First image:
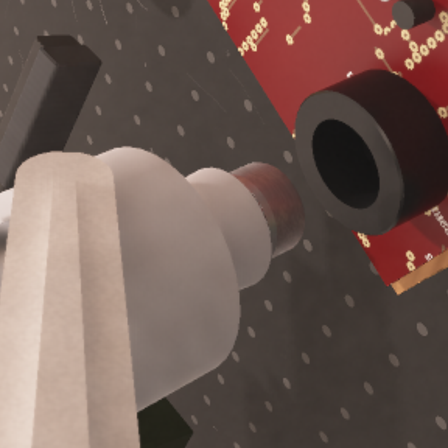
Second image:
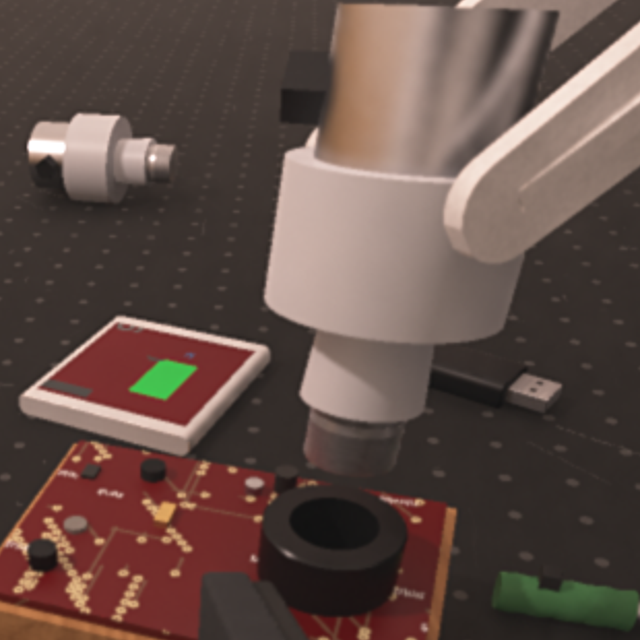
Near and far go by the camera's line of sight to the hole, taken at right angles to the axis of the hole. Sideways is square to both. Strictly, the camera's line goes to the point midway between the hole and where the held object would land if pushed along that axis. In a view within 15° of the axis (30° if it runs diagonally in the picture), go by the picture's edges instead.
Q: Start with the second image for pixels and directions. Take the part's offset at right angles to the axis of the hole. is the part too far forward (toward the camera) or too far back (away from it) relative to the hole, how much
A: too far forward, 2.1 mm
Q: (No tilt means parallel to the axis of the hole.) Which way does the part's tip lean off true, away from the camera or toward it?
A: Toward
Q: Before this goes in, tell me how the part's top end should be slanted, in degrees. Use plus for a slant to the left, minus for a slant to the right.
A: +2°
